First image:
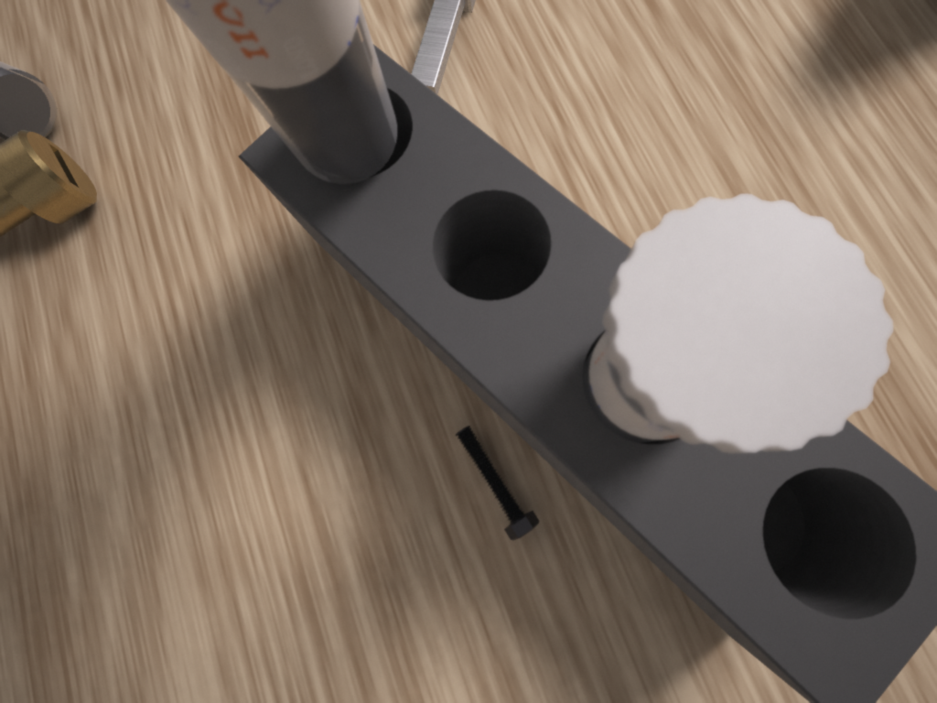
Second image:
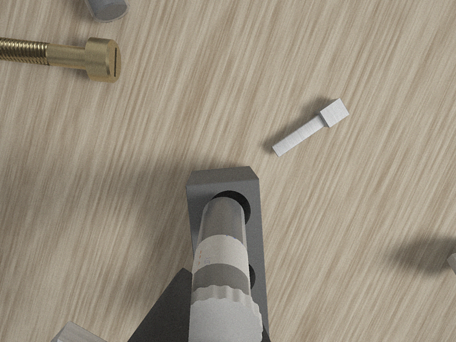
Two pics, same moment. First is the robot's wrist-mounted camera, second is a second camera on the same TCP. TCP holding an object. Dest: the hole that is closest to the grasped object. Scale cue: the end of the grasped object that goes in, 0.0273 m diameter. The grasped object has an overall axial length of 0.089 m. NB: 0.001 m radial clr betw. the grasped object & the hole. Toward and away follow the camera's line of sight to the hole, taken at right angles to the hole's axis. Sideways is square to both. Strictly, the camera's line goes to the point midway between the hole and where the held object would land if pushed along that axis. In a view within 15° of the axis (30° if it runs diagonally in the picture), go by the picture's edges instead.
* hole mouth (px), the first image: (358, 130)
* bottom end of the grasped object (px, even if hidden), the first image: (345, 133)
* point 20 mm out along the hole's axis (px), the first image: (331, 73)
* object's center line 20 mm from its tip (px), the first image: (321, 89)
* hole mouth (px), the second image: (229, 211)
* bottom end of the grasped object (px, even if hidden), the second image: (223, 215)
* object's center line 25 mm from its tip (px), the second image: (222, 236)
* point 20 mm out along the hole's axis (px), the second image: (230, 221)
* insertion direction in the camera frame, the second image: [-0.04, -0.17, 0.98]
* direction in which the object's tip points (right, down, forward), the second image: [0.01, -0.36, 0.93]
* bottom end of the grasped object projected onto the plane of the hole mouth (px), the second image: (223, 213)
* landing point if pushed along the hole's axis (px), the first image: (349, 142)
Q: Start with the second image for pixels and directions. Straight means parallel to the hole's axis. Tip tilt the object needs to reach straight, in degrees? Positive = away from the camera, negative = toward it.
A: +11°
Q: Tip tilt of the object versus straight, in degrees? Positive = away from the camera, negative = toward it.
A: -11°
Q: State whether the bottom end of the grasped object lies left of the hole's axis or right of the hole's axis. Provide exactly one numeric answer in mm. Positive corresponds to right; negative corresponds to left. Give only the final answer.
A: -4.0
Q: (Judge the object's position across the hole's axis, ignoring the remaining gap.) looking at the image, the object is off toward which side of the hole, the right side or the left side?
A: the left side
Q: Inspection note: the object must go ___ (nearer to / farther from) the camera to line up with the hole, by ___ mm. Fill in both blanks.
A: Nearer to, 0.6 mm
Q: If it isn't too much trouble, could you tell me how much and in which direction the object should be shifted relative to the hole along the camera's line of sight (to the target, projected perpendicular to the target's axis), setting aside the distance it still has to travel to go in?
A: 0.6 mm toward the camera
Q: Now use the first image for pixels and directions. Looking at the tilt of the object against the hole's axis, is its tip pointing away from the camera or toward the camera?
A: away
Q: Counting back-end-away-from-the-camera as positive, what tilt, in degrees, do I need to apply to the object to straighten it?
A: 11 degrees
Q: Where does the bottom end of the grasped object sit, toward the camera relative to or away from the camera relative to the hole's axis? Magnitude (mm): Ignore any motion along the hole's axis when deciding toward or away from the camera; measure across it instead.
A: 2.1 mm toward
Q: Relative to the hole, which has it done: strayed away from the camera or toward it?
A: toward
